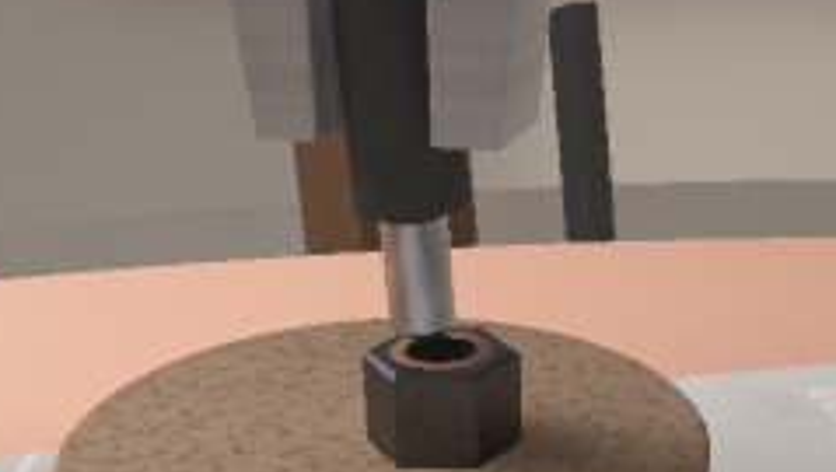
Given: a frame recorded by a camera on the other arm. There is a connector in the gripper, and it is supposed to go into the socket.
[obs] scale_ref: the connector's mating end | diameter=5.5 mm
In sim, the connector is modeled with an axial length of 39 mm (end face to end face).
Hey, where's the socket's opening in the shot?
[440, 350]
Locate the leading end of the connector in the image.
[424, 331]
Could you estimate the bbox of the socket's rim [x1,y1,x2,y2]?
[403, 336, 477, 363]
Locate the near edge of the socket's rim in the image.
[441, 363]
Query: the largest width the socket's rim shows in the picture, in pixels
74
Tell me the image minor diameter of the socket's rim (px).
27
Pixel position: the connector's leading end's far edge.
[424, 324]
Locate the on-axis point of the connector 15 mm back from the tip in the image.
[407, 157]
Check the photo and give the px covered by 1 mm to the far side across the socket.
4.4
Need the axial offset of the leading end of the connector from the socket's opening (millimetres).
1
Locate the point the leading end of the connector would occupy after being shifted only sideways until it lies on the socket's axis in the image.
[440, 335]
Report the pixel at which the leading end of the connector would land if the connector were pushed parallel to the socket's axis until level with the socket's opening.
[425, 346]
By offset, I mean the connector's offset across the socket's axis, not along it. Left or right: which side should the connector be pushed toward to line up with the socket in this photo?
right
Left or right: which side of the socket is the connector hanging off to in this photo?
left
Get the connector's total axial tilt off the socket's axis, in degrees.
2.9
